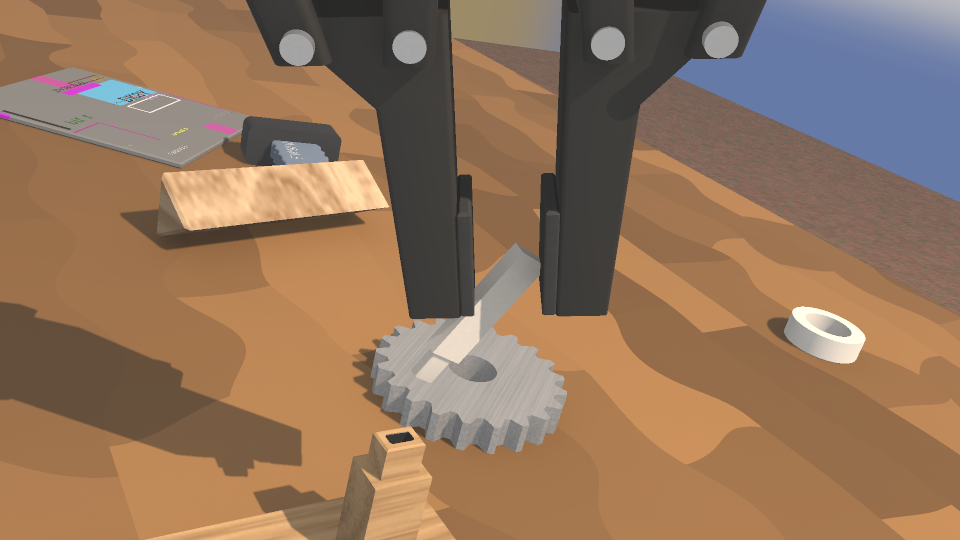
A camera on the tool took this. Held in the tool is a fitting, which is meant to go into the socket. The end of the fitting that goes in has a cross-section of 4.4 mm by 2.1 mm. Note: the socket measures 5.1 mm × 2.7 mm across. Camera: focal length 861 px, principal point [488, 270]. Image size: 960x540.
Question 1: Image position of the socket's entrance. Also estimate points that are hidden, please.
[399, 437]
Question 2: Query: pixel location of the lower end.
[421, 376]
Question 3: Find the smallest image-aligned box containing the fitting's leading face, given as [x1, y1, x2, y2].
[410, 369, 431, 383]
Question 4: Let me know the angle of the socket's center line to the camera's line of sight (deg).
54 degrees
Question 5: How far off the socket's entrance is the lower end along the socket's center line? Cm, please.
1.6 cm
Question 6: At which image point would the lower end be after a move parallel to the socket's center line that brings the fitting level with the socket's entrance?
[404, 445]
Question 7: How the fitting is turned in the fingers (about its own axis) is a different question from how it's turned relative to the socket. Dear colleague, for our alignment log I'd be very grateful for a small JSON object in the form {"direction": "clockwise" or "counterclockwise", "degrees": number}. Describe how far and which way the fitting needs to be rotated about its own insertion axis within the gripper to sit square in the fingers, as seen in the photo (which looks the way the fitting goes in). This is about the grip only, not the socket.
{"direction": "clockwise", "degrees": 33}
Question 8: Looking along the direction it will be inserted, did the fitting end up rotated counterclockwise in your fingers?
Yes
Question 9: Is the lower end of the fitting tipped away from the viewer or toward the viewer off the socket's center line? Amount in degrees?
Toward, 8 degrees
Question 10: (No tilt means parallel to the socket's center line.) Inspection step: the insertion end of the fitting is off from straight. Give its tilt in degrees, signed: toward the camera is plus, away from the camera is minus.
8°
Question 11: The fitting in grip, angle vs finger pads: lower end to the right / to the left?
Left
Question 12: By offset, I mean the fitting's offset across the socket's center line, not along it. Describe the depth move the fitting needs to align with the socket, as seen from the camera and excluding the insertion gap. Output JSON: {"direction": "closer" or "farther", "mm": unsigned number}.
{"direction": "farther", "mm": 2}
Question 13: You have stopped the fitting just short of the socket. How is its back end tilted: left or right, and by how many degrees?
Right, 27°
